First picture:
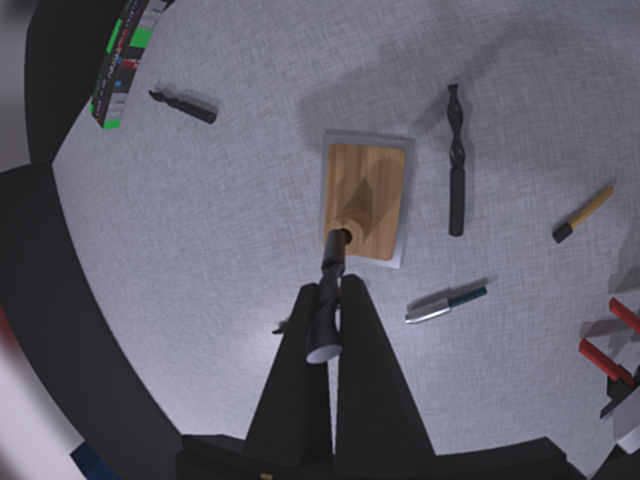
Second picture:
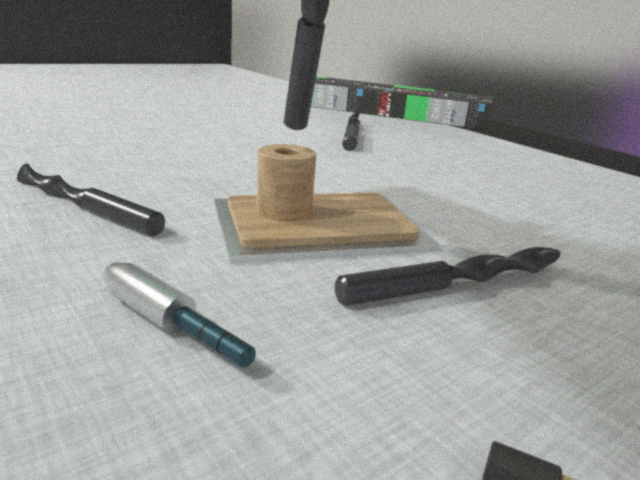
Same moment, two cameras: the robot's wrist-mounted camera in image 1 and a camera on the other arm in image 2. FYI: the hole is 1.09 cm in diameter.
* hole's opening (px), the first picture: (343, 236)
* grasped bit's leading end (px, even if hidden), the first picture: (336, 237)
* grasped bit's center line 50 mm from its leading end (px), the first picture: (332, 275)
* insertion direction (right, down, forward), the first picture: [0.35, -0.32, 0.88]
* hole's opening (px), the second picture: (287, 151)
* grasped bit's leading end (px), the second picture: (295, 125)
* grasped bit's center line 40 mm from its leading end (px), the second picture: (310, 31)
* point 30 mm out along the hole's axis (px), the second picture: (291, 79)
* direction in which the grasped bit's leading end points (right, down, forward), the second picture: [-0.18, 0.76, 0.62]
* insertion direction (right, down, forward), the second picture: [-0.08, 0.91, 0.41]
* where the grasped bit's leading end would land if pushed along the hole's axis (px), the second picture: (293, 150)
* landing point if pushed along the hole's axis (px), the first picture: (341, 231)
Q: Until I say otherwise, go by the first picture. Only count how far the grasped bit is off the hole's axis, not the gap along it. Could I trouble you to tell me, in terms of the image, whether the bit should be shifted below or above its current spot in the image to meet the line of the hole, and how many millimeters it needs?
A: Below, 3.2 mm
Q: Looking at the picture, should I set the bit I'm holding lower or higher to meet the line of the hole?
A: lower
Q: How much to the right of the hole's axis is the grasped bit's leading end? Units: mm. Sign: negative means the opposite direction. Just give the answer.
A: -1.4
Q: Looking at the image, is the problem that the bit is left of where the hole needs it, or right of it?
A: It's left of it.
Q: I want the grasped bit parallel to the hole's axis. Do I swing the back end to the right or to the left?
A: left
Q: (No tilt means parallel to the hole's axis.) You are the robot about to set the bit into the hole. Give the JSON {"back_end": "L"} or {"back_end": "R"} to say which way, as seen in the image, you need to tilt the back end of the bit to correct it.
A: {"back_end": "L"}
